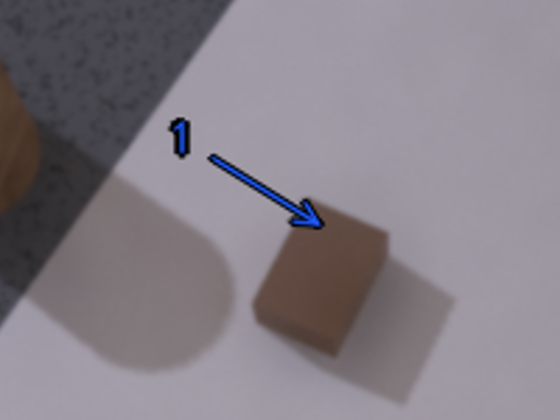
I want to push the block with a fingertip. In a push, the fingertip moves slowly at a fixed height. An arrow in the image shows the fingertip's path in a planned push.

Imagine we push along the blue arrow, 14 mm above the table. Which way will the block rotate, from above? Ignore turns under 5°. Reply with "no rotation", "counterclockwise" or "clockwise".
clockwise

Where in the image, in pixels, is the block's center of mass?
(321, 278)

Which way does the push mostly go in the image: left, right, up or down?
right

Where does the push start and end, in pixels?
From (212, 158) to (318, 223)
